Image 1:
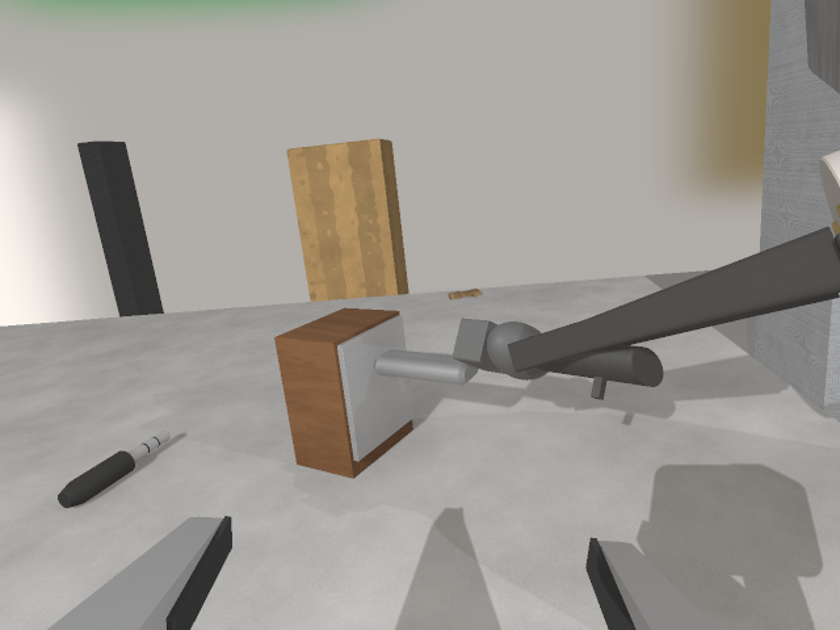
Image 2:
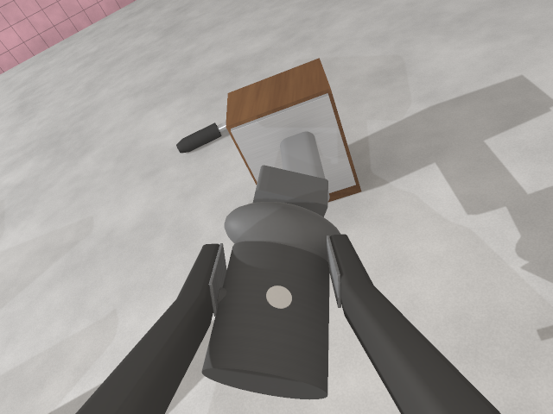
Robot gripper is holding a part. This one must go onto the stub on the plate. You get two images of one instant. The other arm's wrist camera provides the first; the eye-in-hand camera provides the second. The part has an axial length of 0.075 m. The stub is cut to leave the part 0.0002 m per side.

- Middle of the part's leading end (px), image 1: (473, 345)
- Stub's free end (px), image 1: (471, 371)
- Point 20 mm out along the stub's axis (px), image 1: (513, 376)
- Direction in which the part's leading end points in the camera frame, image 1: [-0.74, -0.07, 0.66]
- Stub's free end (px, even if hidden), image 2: (309, 204)
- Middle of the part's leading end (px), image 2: (290, 188)
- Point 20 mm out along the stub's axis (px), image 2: (315, 239)
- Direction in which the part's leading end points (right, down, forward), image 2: [0.11, -0.68, 0.72]
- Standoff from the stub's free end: 3.9 mm
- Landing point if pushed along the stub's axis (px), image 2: (289, 182)
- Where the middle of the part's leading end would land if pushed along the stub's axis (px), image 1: (465, 344)

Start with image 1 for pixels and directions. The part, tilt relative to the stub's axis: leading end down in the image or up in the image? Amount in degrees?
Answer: Up, 2.2°

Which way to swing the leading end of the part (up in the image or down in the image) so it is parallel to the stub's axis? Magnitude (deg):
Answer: Down, 2.2°

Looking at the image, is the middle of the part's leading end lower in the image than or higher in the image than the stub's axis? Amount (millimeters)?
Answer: Higher, 11.4 mm

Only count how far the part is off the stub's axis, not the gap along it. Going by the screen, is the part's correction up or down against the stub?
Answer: The correction is down on the screen.

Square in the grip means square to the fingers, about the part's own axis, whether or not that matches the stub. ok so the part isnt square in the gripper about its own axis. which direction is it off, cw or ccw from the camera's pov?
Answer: cw

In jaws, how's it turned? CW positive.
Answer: +15.6°

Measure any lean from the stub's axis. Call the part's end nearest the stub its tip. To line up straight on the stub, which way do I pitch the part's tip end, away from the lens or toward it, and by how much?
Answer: Toward the lens, 9.7°

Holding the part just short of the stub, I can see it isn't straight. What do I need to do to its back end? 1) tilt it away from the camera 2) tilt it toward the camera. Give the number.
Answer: 1

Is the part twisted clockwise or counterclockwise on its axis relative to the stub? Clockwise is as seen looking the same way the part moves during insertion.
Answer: Clockwise

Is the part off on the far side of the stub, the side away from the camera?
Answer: No

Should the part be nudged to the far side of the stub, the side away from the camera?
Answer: Yes

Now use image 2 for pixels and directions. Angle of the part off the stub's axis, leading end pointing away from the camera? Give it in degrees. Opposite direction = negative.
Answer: -0.3
